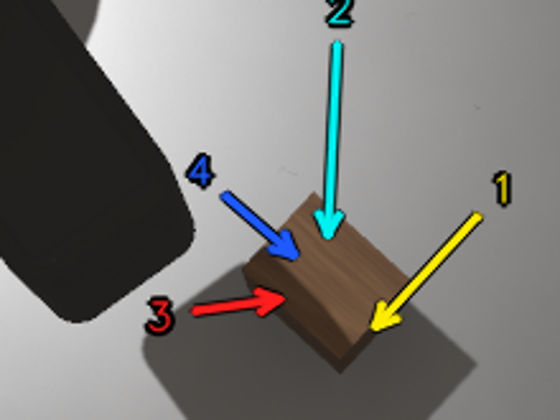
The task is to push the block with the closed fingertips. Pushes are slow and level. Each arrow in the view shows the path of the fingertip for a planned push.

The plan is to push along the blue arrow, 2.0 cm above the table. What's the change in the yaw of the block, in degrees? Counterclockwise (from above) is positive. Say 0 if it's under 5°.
0
